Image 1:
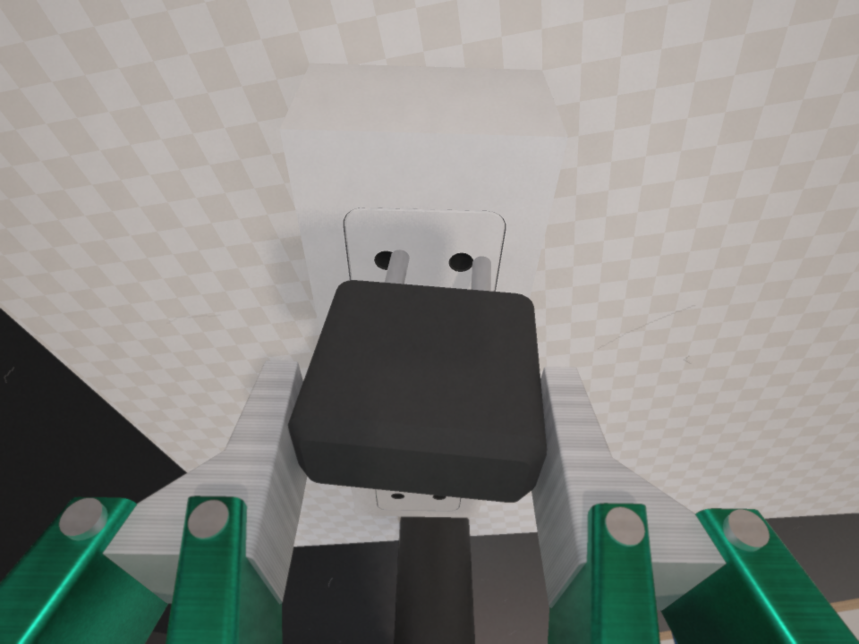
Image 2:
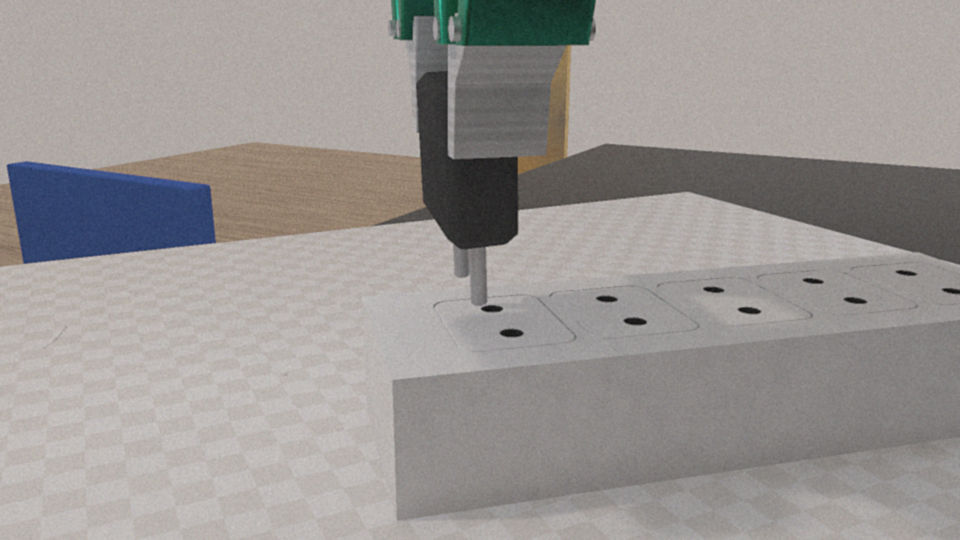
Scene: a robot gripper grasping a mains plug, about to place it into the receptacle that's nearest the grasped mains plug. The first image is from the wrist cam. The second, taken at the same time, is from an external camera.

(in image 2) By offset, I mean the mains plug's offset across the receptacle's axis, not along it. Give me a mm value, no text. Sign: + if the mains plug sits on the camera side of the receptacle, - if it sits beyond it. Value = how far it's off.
-2
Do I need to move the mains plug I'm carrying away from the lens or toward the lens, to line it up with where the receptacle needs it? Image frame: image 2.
I need to move it toward the lens.
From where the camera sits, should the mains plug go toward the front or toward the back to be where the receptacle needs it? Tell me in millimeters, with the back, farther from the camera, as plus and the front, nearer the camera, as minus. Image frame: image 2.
-2 mm
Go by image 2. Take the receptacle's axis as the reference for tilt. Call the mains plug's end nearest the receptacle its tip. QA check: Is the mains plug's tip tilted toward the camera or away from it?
The tip is tilted 6° away from the camera.
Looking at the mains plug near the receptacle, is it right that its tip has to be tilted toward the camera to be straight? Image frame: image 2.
Yes
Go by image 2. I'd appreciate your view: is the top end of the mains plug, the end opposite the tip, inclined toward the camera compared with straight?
Yes
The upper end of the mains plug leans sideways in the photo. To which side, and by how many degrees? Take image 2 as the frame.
Left, 2°
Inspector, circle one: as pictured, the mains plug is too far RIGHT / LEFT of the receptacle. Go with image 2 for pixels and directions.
Left
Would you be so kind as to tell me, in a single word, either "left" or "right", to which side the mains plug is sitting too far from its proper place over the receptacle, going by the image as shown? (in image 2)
left
